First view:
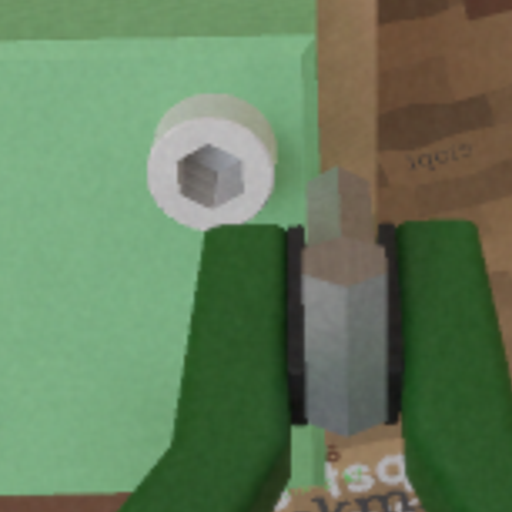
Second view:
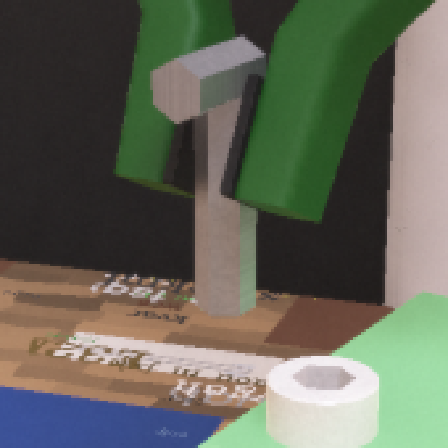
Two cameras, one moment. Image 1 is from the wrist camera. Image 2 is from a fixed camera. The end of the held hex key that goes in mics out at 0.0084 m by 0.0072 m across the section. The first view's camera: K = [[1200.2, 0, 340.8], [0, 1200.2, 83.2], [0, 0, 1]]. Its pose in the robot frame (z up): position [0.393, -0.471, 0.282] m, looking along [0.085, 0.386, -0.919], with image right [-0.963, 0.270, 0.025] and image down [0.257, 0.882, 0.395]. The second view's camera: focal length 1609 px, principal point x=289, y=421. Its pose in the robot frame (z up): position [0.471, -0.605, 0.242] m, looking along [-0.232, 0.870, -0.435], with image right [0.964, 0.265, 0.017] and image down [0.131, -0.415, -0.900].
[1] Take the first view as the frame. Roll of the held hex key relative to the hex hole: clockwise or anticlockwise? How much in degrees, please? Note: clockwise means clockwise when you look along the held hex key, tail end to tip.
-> 0°

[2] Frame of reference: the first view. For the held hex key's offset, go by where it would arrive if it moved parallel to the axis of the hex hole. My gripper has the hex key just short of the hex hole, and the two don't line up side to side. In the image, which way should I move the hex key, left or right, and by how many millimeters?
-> Left, 15.3 mm

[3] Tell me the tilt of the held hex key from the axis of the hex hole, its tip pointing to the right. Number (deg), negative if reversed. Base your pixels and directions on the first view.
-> 0

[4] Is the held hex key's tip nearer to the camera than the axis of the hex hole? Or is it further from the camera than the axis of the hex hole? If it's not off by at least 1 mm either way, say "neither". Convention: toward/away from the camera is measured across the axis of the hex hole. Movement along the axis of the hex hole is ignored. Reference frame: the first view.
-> nearer

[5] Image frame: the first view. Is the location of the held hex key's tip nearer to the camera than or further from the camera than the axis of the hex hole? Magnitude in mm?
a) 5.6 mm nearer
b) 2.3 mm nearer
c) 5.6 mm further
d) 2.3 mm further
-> b
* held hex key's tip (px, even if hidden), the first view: x=337, y=195
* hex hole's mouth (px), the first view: x=210, y=177
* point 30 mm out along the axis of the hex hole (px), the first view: x=187, y=318
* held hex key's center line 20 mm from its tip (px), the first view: x=342, y=290
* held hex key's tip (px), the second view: x=225, y=308
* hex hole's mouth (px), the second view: x=323, y=377
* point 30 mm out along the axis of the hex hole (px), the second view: x=329, y=166
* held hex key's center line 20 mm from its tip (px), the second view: x=225, y=170
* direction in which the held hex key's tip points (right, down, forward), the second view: [-0.02, 0.90, 0.44]
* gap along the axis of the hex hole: 7.1 mm
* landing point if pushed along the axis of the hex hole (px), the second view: x=225, y=355
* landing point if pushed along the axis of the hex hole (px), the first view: x=336, y=167
